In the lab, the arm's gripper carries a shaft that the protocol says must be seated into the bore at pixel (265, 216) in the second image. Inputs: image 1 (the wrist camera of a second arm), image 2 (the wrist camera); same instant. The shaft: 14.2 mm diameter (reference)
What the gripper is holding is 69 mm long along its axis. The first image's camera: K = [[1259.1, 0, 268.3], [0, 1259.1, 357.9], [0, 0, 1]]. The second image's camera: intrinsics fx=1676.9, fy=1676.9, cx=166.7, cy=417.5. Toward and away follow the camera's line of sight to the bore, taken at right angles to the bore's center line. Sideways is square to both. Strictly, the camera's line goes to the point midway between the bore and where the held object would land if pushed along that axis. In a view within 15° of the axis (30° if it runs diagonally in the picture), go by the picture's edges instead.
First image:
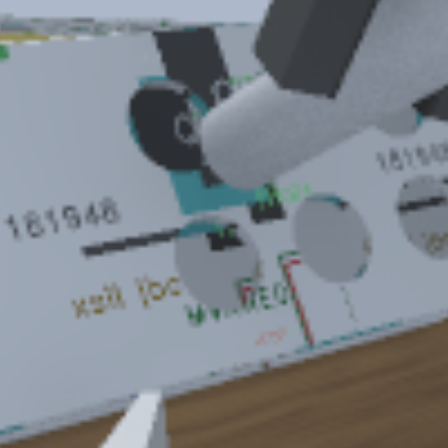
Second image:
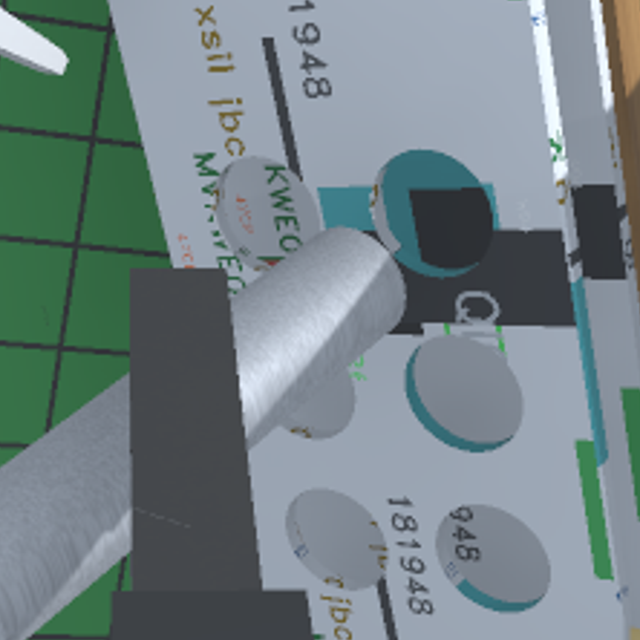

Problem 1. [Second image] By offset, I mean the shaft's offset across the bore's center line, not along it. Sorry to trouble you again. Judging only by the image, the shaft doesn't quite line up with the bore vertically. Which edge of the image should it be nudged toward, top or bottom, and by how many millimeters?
Top, 13 mm
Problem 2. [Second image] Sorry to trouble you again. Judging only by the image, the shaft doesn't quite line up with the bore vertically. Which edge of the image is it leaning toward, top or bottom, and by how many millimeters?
Bottom, 13 mm
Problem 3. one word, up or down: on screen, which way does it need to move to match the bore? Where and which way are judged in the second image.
up
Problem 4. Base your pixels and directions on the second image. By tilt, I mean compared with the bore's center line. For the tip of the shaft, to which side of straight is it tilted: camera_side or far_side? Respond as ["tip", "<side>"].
["tip", "camera_side"]
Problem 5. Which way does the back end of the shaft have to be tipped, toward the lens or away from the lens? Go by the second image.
Toward the lens
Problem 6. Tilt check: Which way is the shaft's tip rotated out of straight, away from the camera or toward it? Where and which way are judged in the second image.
The tip is rotated 4° toward the camera.
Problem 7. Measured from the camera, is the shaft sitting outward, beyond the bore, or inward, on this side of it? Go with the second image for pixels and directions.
Inward
